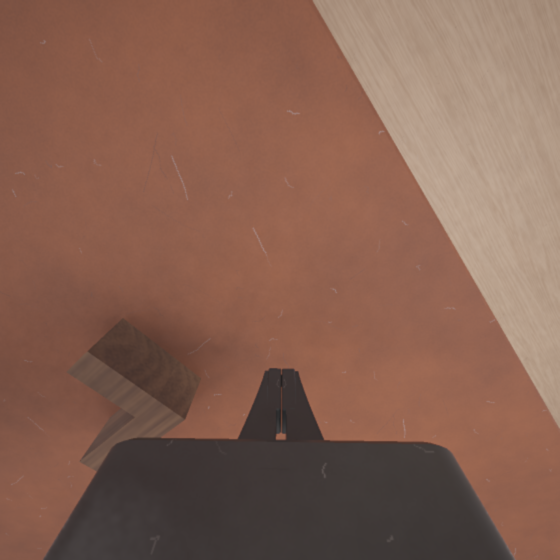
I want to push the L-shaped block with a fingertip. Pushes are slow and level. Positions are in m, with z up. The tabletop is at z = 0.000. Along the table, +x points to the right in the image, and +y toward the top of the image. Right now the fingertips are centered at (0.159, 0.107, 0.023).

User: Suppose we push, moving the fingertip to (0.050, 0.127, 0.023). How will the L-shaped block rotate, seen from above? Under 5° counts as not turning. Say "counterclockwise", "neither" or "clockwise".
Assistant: counterclockwise

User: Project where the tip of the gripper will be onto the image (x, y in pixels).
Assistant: (60, 346)

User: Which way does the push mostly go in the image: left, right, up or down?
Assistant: left

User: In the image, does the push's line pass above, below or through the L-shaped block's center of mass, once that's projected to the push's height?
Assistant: Above it

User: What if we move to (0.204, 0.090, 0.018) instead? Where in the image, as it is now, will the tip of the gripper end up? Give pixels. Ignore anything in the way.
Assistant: (361, 398)

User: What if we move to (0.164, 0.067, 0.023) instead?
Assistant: (289, 433)

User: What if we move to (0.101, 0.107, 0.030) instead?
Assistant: (164, 388)

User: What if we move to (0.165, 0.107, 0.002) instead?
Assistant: (290, 353)

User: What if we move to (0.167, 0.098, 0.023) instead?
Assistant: (296, 392)
